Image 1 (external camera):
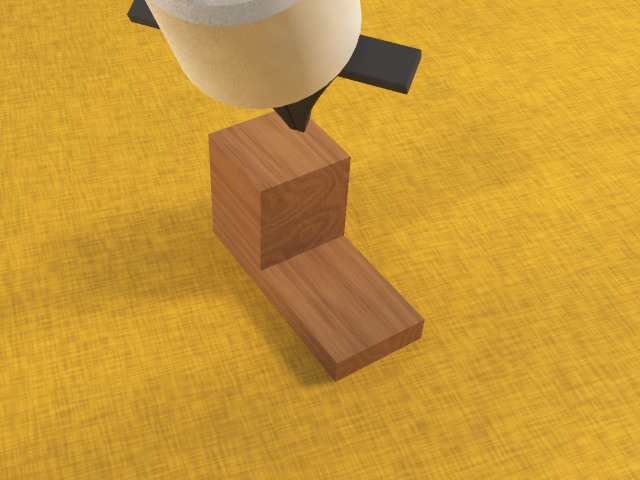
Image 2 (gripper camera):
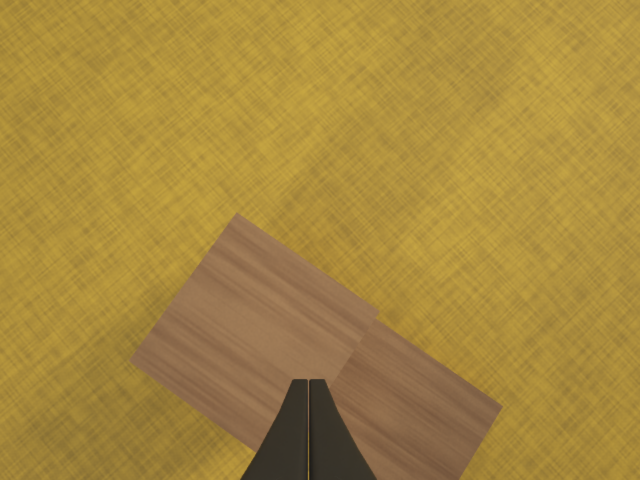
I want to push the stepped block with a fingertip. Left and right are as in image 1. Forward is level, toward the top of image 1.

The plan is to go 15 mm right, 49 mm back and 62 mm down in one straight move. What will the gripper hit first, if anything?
Nothing
